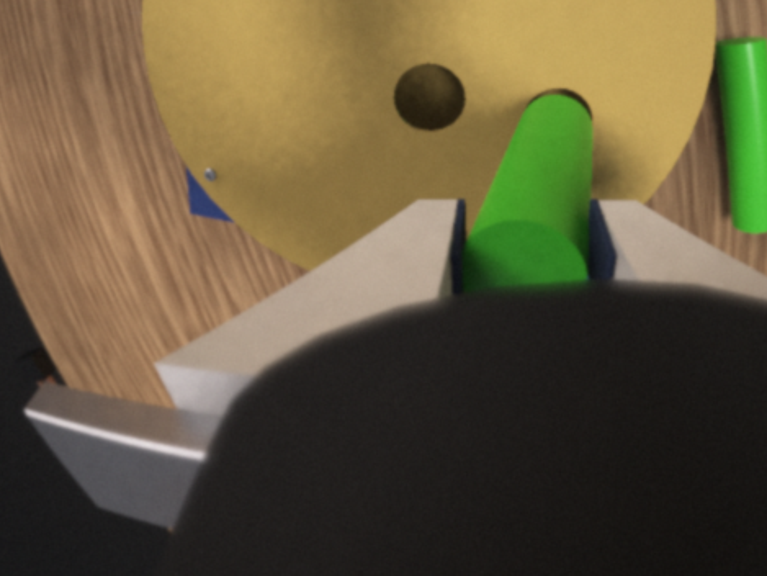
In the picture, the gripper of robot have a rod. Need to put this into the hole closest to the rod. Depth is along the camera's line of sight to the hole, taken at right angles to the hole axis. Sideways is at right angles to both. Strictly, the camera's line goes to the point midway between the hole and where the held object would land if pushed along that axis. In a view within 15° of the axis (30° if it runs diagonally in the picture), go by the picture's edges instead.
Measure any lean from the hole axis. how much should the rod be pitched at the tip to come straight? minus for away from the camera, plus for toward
+4°
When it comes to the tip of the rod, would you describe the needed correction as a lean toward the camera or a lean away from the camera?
Toward
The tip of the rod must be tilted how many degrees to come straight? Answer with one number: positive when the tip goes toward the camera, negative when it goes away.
+4°
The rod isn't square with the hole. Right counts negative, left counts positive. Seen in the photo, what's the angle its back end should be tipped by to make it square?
-9°
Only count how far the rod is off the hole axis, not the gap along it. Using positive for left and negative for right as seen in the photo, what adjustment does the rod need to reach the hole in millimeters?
-1.3 mm
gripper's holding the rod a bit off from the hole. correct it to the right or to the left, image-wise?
to the right
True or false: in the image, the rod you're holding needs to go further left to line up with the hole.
False
